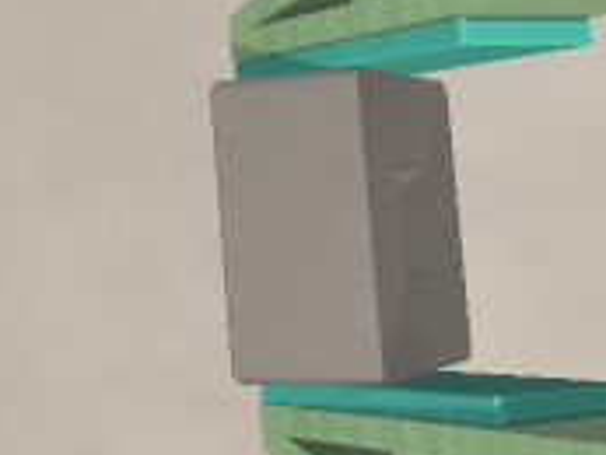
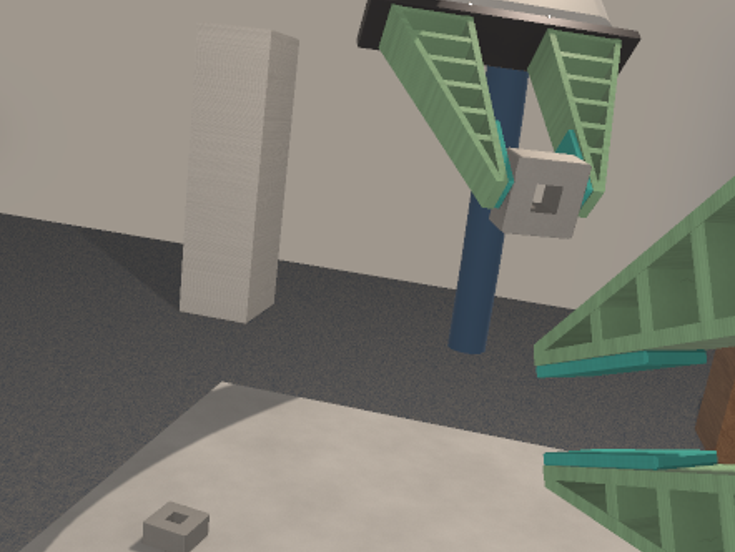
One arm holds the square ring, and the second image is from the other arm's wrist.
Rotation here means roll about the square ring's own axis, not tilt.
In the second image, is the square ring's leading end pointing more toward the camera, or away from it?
Toward
